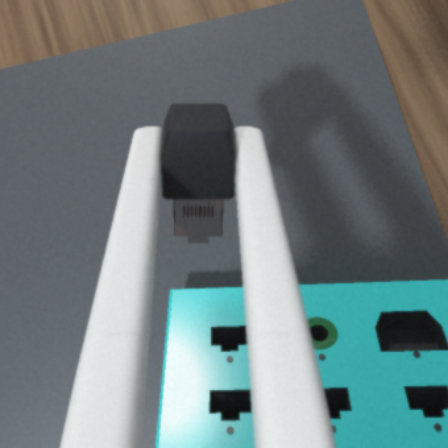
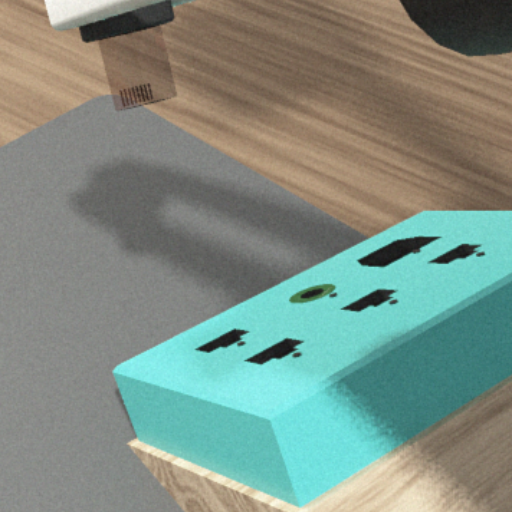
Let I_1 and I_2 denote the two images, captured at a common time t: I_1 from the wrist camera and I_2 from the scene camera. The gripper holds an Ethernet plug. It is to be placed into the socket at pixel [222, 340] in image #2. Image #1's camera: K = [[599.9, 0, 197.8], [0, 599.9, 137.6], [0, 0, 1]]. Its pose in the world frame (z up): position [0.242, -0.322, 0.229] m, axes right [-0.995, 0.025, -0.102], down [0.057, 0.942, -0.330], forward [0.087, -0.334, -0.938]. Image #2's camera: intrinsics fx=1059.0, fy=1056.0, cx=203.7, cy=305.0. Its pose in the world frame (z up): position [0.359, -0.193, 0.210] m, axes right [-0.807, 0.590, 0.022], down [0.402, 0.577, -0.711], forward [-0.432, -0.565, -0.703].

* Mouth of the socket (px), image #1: [229, 335]
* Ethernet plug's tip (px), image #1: [198, 227]
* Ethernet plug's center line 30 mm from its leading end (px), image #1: [198, 128]
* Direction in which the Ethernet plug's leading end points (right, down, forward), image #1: [0.00, 0.80, 0.60]
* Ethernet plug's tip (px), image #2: [146, 103]
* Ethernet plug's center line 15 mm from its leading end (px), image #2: [128, 32]
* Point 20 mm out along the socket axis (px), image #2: [195, 262]
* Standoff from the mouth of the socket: 58 mm
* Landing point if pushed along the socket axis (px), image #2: [231, 352]
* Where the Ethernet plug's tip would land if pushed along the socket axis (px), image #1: [217, 364]
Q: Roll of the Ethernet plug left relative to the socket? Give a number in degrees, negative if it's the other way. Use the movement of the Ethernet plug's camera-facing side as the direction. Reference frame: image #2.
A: -2
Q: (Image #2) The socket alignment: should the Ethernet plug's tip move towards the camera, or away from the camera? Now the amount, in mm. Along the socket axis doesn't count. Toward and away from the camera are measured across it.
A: Away, 11 mm
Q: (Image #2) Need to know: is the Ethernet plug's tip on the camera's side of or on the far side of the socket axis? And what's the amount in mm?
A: Camera's side, 11 mm
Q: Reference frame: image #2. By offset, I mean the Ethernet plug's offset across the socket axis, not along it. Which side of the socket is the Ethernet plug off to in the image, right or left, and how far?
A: Right, 1 mm
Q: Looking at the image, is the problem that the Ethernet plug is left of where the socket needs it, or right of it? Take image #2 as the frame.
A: It's right of it.
